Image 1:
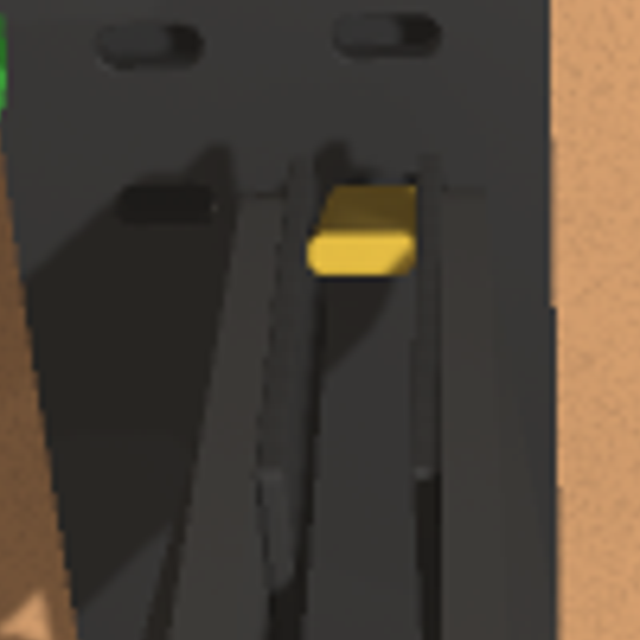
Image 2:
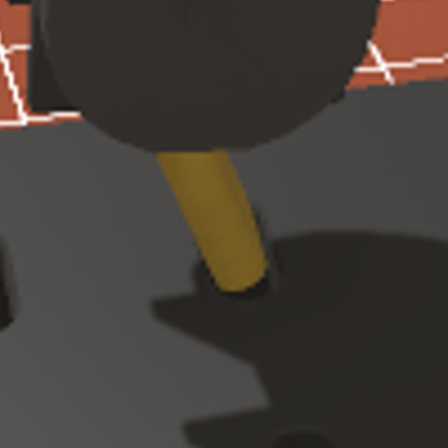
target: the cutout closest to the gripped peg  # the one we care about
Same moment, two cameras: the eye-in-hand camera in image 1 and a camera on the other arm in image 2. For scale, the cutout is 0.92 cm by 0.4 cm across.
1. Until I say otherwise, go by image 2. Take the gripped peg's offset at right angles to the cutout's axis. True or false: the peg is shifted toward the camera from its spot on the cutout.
True

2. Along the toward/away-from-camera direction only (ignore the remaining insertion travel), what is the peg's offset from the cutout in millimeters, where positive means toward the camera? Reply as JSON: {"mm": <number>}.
{"mm": 2}

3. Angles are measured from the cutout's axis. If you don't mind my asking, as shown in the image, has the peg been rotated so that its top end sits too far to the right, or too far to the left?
Its top end sits 19° too far to the left.

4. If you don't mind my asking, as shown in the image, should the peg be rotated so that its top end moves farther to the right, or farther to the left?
Its top end should move 19° farther to the right.
